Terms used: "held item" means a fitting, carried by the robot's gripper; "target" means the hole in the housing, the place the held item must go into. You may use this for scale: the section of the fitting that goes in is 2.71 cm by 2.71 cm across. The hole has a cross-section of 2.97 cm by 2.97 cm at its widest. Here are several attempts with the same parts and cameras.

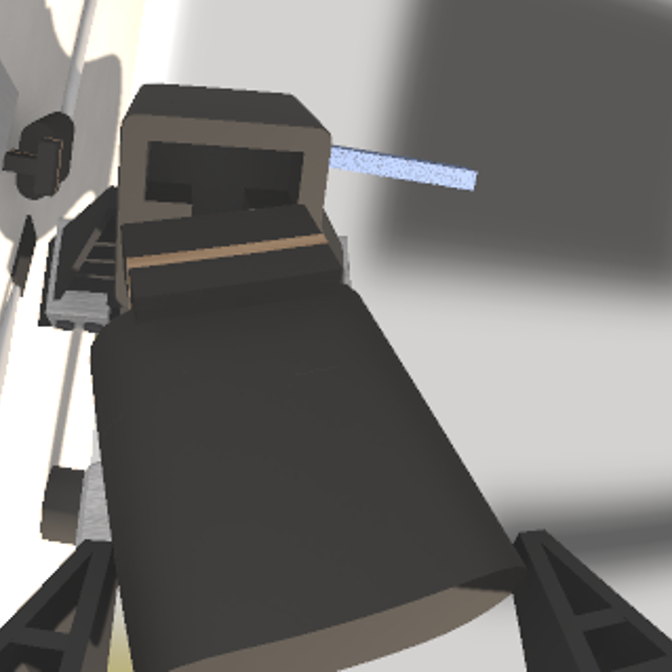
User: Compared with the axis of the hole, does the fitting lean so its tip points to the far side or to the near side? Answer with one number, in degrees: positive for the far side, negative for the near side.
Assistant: -17

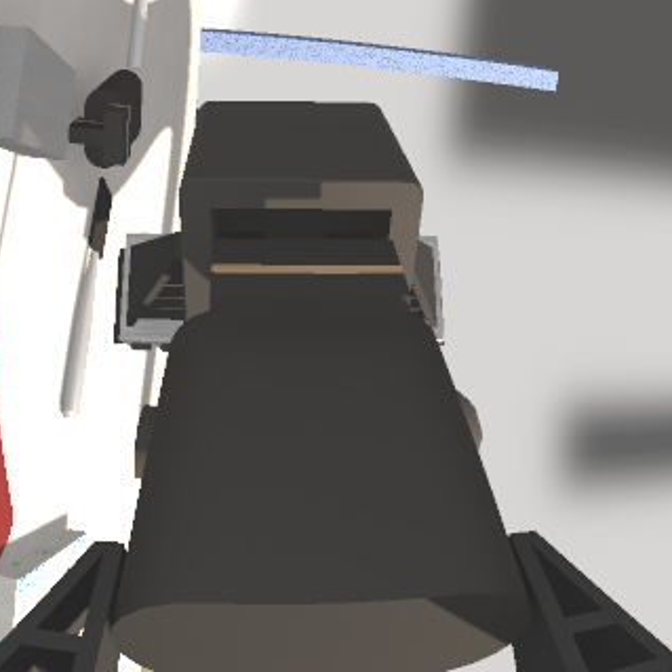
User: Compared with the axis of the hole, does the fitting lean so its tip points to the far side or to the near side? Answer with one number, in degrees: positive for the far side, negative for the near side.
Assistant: 0

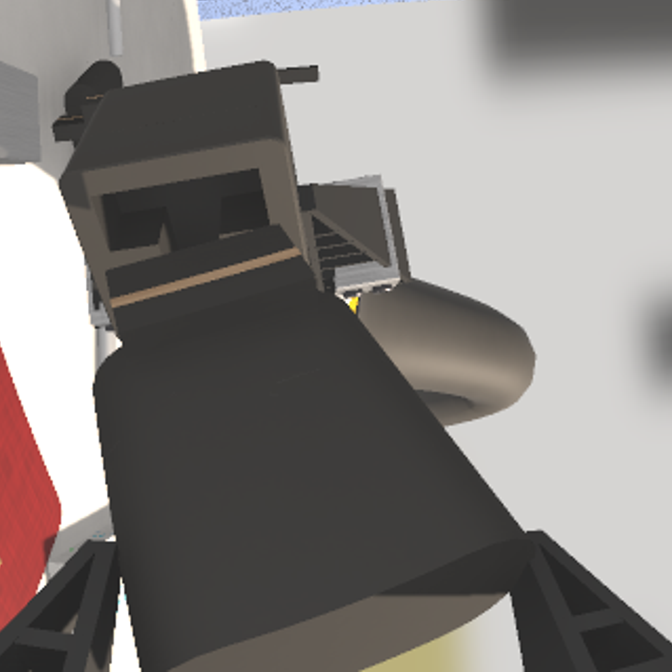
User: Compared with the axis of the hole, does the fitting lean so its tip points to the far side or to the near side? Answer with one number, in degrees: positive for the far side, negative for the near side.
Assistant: 5

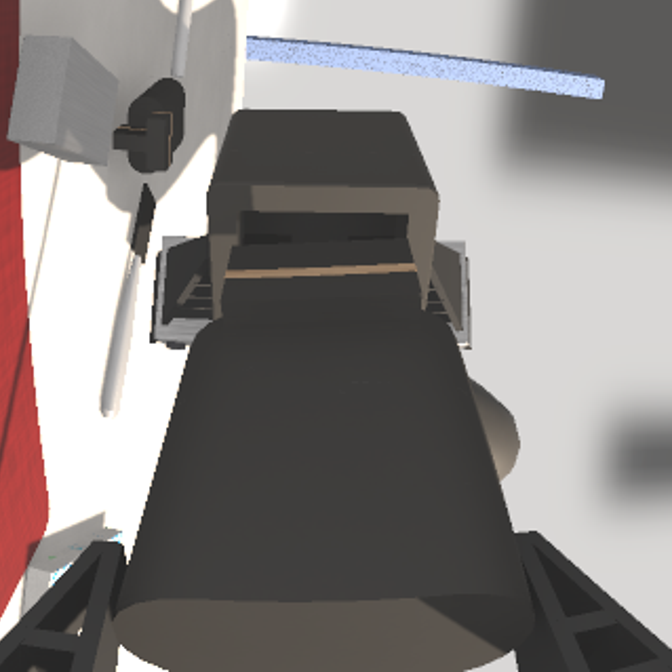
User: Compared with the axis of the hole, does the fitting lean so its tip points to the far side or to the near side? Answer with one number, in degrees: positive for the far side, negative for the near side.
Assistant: 0
